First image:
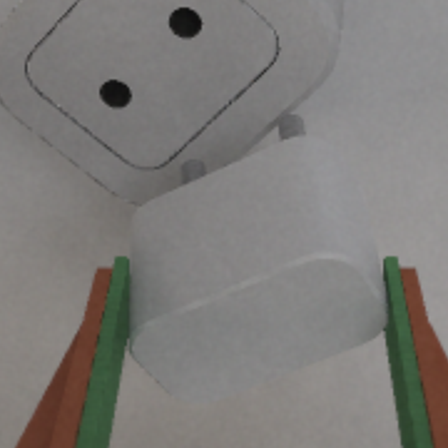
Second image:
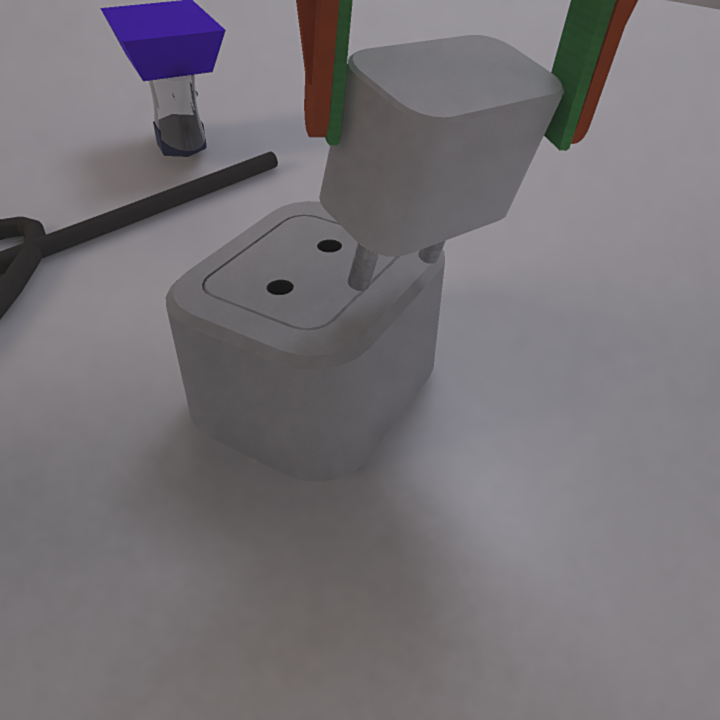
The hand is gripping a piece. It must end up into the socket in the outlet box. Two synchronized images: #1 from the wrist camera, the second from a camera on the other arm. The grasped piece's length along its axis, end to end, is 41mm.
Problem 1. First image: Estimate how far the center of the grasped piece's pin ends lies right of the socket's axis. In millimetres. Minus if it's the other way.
19.3
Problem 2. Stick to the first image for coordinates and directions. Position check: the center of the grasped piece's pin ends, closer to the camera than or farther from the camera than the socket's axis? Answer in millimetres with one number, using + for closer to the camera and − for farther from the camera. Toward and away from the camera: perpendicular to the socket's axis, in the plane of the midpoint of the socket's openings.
-7.3
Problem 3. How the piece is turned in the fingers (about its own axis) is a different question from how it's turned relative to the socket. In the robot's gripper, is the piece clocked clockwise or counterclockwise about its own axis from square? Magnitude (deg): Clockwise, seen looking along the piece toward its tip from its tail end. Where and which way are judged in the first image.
28 deg counterclockwise
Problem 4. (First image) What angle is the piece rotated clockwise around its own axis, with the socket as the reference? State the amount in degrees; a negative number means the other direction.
20
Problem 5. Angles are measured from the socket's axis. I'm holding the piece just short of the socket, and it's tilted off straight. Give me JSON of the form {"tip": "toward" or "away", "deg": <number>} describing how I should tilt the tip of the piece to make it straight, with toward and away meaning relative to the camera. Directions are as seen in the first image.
{"tip": "away", "deg": 6}
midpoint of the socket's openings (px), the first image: [149, 59]
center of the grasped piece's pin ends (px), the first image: [241, 144]
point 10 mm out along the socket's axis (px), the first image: [137, 86]
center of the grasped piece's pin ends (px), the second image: [394, 271]
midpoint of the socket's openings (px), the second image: [305, 265]
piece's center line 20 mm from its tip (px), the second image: [422, 187]
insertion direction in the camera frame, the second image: [-0.01, 0.76, 0.65]
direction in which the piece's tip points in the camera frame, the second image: [-0.22, 0.65, 0.73]
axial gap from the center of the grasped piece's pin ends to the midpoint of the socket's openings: 4.9 mm
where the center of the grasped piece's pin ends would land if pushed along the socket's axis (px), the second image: [393, 291]
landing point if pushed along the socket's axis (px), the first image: [244, 130]
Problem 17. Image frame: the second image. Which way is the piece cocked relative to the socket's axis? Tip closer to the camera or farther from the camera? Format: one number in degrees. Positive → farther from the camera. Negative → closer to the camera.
8
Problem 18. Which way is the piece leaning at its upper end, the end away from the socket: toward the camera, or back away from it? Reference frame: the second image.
Toward the camera
